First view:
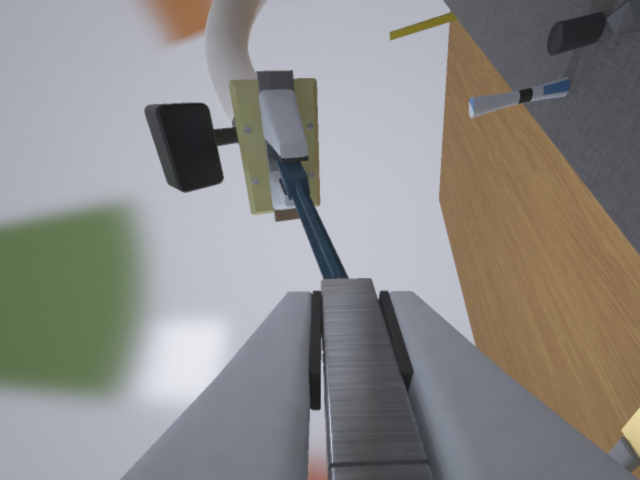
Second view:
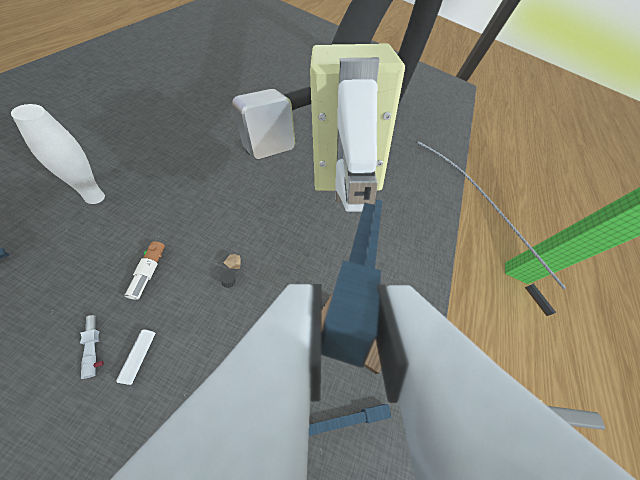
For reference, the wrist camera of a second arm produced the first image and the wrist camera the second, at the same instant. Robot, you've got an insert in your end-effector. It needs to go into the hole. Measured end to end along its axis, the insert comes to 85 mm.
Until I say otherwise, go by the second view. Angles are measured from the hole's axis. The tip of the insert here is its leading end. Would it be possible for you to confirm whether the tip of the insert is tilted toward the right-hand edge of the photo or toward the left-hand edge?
It is tilted toward the right-hand edge.
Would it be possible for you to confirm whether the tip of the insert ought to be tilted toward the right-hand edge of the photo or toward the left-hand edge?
It ought to be tilted toward the left-hand edge.
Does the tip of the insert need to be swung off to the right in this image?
No.
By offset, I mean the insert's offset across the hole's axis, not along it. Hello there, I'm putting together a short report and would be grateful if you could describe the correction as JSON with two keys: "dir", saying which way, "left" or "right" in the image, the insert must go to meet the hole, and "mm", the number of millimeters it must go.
{"dir": "left", "mm": 3.6}
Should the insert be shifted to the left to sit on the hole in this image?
Yes
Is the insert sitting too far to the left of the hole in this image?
No
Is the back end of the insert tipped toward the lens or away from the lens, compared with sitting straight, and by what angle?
Toward the lens, 18.2°
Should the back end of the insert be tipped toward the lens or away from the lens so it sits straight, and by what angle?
Away from the lens, 18.2°
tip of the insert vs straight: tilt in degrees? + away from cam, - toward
+18.2°
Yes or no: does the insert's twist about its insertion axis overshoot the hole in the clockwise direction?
Yes
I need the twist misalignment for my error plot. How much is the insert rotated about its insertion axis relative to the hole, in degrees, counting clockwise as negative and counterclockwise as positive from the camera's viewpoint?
-8.5°
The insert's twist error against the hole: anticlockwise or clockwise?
The twist error is clockwise.
